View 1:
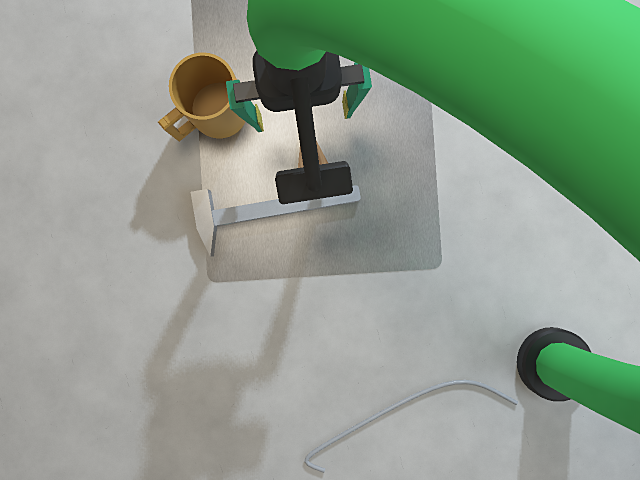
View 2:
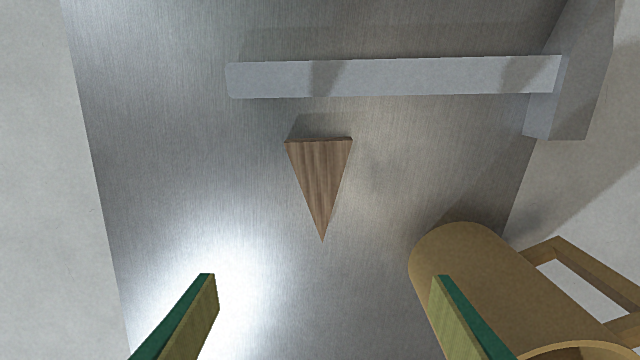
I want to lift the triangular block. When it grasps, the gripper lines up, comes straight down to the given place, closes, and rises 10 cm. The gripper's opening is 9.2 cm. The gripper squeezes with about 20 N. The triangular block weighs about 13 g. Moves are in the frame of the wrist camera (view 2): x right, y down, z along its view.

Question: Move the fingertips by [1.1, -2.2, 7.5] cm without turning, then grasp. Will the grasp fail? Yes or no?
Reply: No

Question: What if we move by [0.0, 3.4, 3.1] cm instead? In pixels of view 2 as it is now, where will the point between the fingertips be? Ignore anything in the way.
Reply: [322, 329]

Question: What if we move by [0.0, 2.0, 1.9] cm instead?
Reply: [322, 315]

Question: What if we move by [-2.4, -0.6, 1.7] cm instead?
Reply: [275, 266]
